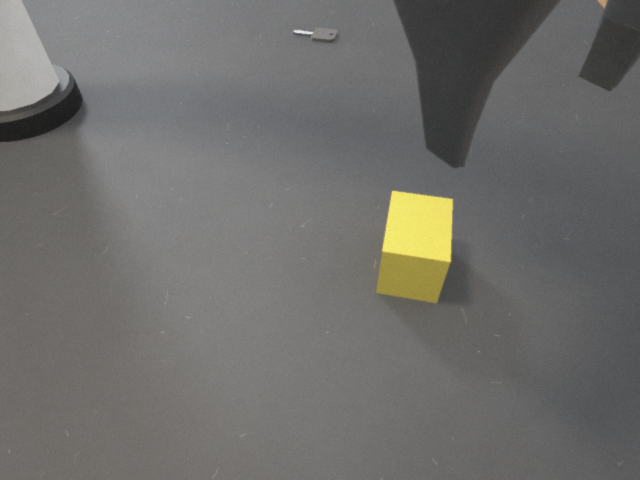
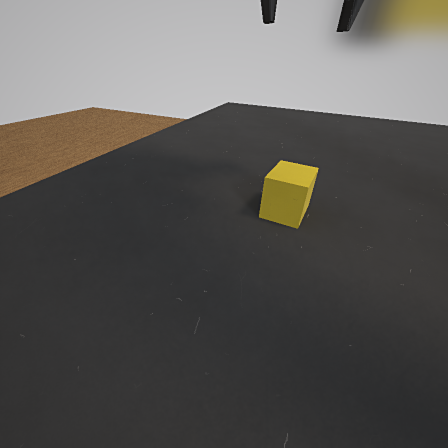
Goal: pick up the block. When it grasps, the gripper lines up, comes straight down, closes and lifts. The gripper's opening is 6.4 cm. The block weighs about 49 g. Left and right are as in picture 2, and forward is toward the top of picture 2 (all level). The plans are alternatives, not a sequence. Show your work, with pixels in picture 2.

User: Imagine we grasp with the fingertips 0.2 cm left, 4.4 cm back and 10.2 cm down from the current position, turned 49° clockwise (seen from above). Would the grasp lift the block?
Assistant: Open fingertips: (256, 167) and (330, 185)
Their height above the table: 3.1 cm
Way in: clear.
The fingers overlap it by 0.5 cm from their tips.
Width at the pads: 3.3 cm
Once gripped, the pads press on it head-on.
Weight: about 49 g
Center of mass: (288, 192), 0.5 cm horizontally from the middle of where it's gripped
The pads can hold that.
Answer: Yes.

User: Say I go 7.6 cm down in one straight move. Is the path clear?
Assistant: Path of the gripper's tip: (307, 27) to (288, 131)
Height above the table: 13.3 cm to 5.7 cm
Nothing is in the way.
Answer: Yes

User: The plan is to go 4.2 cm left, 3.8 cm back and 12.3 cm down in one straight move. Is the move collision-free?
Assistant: Path of the gripper's tip: (307, 27) to (241, 193)
Height above the table: 13.3 cm to 1.0 cm
After 10.7 cm, a finger hits the block at (288, 161).
Answer: No

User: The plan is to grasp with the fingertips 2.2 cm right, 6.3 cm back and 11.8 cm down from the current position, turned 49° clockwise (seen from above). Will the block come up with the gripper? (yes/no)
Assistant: Open fingertips: (283, 195) and (363, 216)
Their height above the table: 1.4 cm
Way in: a finger hits the block at (289, 169).
Answer: no

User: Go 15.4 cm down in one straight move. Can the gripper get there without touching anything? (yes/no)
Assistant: Path of the gripper's tip: (307, 27) to (274, 204)
Height above the table: 13.3 cm to -2.2 cm
After 13.3 cm, a finger hits the table at (306, 186).
Answer: no

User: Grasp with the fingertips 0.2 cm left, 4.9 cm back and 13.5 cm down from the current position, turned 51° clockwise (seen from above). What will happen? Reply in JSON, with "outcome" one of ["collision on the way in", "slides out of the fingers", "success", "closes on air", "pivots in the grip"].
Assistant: Open fingertips: (253, 203) and (321, 225)
Their height above the table: -0.3 cm
Way in: a finger hits the table at (249, 203).
Answer: {"outcome": "collision on the way in"}

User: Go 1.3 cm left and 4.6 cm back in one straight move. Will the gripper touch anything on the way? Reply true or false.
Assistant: Path of the gripper's tip: (307, 27) to (306, 19)
Height above the table: 13.3 cm to 13.3 cm
Nothing is in the way.
Answer: false

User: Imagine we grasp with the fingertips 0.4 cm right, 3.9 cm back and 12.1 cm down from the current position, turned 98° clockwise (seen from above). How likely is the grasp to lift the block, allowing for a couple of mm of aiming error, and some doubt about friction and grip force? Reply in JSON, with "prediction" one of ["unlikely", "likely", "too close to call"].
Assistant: Open fingertips: (279, 179) and (309, 212)
Their height above the table: 1.2 cm
Way in: a finger hits the block at (309, 185).
Answer: {"prediction": "unlikely"}
